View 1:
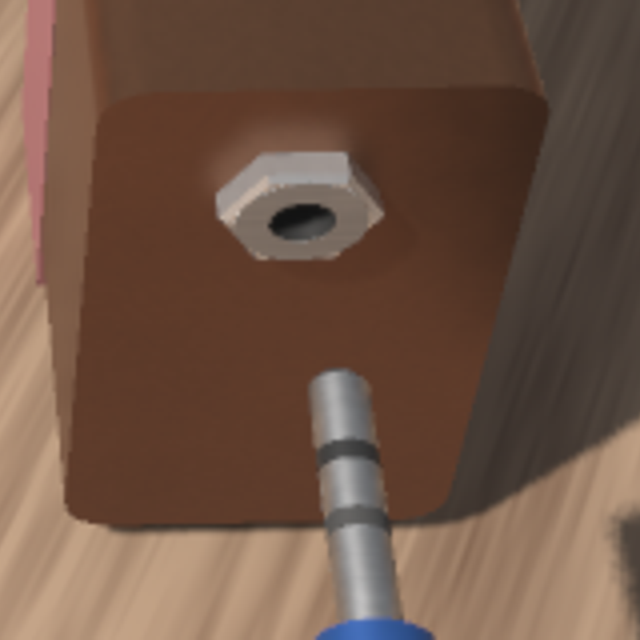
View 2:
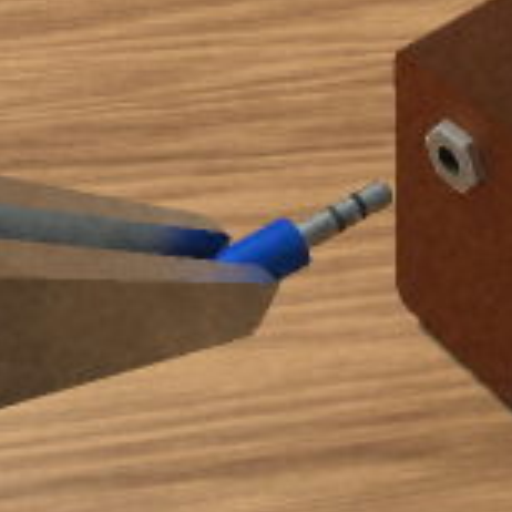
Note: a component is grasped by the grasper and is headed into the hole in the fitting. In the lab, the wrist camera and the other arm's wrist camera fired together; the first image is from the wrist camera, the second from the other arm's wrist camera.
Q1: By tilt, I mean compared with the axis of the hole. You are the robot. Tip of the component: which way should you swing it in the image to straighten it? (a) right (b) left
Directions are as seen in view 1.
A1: b
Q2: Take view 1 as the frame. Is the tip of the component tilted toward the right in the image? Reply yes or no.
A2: yes
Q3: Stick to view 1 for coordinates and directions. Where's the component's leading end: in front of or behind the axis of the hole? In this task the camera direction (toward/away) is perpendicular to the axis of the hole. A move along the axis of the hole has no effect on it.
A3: In front
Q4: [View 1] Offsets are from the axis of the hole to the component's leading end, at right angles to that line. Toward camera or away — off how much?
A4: 1 mm toward the camera.
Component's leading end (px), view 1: (337, 379)
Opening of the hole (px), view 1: (302, 221)
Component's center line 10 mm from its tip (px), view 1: (362, 566)
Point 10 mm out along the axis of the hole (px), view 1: (333, 386)
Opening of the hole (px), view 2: (448, 160)
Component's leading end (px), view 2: (386, 190)
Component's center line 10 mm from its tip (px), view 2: (321, 226)
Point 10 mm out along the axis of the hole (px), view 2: (389, 197)
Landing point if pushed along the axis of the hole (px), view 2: (449, 152)
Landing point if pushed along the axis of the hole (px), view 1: (304, 208)
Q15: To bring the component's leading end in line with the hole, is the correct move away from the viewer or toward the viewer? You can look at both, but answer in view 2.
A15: Away
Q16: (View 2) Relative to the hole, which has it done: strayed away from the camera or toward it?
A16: toward
